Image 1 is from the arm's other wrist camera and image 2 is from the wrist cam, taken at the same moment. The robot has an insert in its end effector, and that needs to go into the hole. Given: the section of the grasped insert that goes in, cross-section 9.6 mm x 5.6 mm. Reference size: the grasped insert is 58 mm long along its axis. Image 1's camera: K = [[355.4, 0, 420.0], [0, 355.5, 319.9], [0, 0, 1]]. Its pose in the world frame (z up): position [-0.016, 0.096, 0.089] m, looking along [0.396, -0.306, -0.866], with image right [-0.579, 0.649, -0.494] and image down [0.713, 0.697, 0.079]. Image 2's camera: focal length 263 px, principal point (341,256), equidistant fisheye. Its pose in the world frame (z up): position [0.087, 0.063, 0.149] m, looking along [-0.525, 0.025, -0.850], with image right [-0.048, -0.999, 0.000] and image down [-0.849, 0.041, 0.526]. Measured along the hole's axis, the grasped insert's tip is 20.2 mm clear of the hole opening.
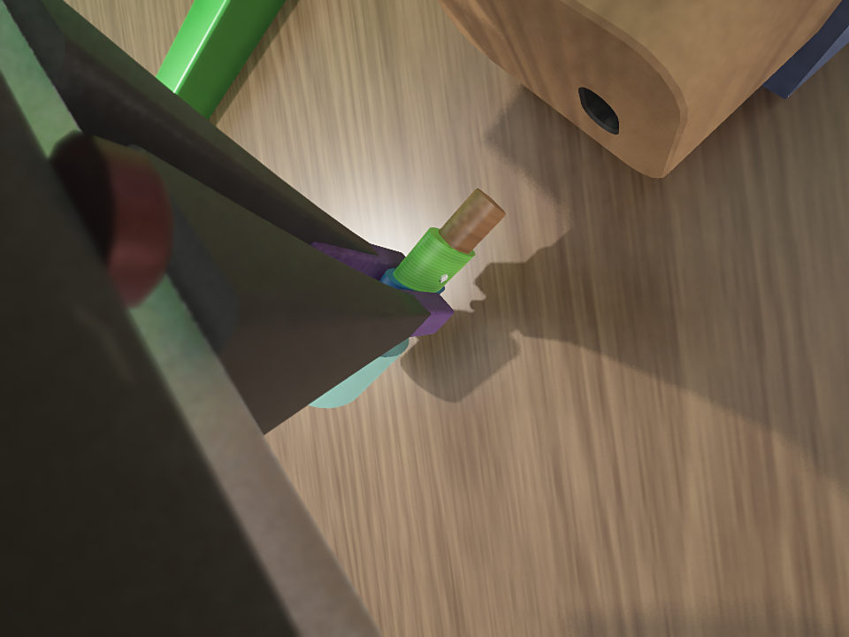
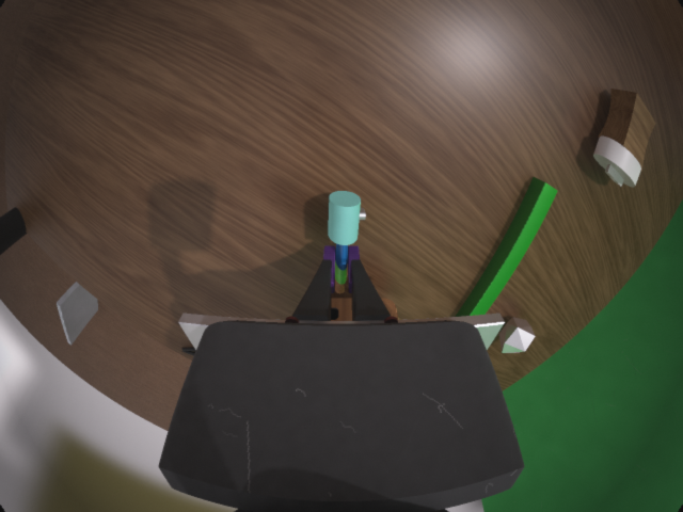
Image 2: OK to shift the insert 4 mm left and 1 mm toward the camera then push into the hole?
No. Swing the insert's back end 3° left, pivoting on its tip. Twist it 5° clockwise, as seen from its back end. Then make that move, and push it straight in.
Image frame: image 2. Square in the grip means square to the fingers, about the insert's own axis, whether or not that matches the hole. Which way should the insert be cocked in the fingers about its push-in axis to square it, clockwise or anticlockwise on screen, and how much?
clockwise, 5°
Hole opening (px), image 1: (599,112)
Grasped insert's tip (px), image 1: (492,201)
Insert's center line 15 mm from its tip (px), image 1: (438,259)
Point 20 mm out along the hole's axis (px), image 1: (507,215)
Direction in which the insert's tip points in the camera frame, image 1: [0.64, -0.64, -0.42]
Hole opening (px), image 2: (332,313)
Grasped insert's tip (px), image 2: (339,288)
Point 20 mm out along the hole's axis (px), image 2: (332,290)
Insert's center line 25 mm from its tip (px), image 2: (341,253)
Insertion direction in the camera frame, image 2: [0.00, 0.85, 0.53]
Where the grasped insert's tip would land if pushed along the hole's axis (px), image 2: (339,312)
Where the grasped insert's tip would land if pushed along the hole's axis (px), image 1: (578,99)
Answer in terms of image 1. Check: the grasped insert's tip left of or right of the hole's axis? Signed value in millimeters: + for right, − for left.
-4
